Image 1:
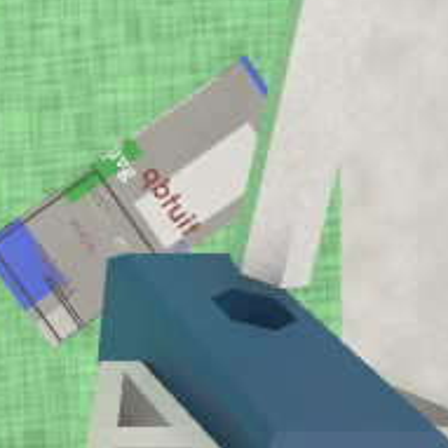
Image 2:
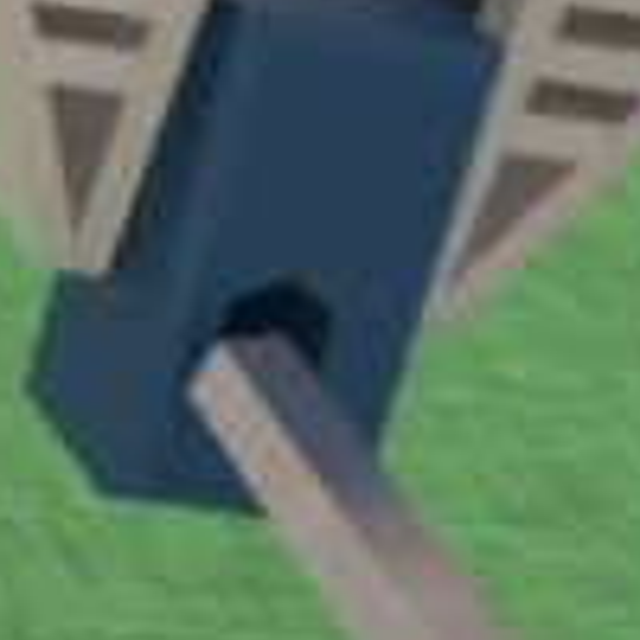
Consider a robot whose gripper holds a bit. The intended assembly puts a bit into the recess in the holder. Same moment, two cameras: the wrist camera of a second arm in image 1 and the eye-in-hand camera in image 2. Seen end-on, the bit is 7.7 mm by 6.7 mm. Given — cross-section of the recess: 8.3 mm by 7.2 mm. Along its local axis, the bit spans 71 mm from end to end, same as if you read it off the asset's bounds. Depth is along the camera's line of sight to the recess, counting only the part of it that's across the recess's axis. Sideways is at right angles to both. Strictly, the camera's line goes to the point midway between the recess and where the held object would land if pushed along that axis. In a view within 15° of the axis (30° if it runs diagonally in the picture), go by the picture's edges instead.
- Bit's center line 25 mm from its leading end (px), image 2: (412, 613)
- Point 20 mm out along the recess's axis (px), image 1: (276, 134)
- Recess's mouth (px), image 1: (253, 308)
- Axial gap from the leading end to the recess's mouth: 0.3 cm
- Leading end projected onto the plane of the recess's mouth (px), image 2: (229, 362)
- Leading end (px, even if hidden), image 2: (248, 384)
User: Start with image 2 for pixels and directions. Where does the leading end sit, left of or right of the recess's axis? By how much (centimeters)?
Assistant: Left, 0.3 cm
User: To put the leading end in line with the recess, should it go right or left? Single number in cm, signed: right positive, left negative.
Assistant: 0.3
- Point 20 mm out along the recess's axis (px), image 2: (433, 509)
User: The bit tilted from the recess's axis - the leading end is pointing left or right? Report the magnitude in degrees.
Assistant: Right, 3.2°
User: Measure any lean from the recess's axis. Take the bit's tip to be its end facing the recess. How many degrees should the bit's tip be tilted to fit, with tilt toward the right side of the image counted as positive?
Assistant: -3.2°
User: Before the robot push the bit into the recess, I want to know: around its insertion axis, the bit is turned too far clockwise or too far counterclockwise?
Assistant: Too far clockwise
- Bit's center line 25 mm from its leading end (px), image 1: (318, 57)
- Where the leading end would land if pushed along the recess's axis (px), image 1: (264, 298)
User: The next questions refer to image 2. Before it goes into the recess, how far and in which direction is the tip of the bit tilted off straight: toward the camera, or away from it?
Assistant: 4.2° away from the camera
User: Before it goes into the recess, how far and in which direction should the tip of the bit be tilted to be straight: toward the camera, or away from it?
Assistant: 4.2° toward the camera
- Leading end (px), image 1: (267, 274)
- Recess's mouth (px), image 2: (273, 337)
